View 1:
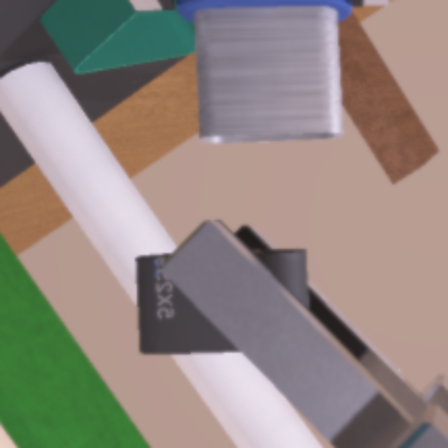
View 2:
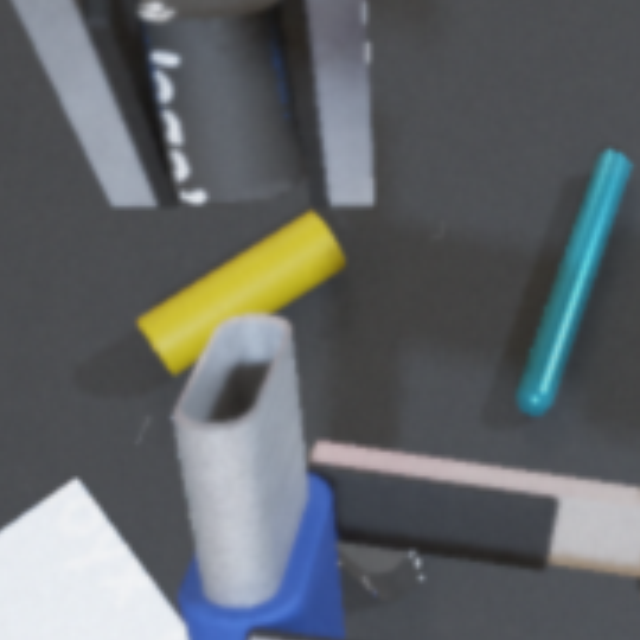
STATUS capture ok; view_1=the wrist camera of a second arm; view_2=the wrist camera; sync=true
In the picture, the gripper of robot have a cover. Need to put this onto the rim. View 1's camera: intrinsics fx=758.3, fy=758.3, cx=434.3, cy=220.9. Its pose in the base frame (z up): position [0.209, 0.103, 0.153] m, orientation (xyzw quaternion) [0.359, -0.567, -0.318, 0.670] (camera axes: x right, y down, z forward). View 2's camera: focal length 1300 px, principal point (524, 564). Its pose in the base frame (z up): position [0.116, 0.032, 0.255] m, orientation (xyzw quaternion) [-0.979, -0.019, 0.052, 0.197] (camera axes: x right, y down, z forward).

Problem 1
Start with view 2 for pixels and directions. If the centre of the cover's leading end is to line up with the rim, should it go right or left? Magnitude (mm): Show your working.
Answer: Leading end at (246, 151), rim at (235, 368)
Gap along the axis ≈ 20.1 mm
Pushed straight on, it lands at (267, 328)
Its miss has a component of 37.0 px right
Scale that way ≈ 9.3 px/mm
Offset = 37.0 / 9.3 = 4.0 mm
=> 4.0 mm left

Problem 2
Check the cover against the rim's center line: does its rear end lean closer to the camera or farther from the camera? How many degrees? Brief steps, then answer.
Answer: If it were straight, the cover would be seen about 70° from end-on
It's seen about 72° from end-on
Its rear end leans 72 - 70 = 2° farther from the camera, so its leading end points closer to the camera
=> 2° farther

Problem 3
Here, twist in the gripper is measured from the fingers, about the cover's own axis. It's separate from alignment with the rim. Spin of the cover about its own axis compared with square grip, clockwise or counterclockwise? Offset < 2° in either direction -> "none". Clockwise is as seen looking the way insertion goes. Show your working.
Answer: Across its leading end, its midline runs from (184, 156) to (308, 146)
Square in the fingers, that would run from (184, 156) to (308, 146)
So it's rolled about 0°
=> none

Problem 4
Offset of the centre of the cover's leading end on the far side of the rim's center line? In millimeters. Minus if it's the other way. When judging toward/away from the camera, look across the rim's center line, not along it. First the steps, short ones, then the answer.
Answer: View 2: leading end at (246, 151), rim at (235, 368)
View 1: leading end at (221, 252), rim at (272, 137)
Let g be the gap along the axis, d the offset away from view 2's camera, and s the offset to the right in view 2
s ≈ 4.0 mm
In view 2 it looks 21.8 mm out along the axis: 0.88 g + 0.48 d - 0.01 s = 21.8
In view 1 it looks -9.5 mm across the axis (right is positive): -0.93 d - 0.36 s = -9.5
Solving: g = 20.1 mm, d = 8.7 mm
=> 8.7

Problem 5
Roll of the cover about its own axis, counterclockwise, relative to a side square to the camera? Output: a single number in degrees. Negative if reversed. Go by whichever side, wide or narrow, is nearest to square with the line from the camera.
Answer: -7

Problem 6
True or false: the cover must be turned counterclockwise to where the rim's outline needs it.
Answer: False

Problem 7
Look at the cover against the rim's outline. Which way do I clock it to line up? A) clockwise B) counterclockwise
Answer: A
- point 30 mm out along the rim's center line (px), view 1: (279, 305)
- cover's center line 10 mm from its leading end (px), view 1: (224, 309)
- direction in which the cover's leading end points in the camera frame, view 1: [-0.04, -1.00, -0.01]
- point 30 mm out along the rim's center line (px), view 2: (195, 81)
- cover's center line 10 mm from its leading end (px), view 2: (229, 50)
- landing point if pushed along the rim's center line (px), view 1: (216, 138)

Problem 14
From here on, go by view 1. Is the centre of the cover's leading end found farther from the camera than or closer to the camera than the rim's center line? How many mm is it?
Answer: 0.2 mm closer

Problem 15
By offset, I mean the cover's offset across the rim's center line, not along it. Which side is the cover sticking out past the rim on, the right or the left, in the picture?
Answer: left

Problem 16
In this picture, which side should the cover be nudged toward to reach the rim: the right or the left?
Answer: It should be nudged toward the right.
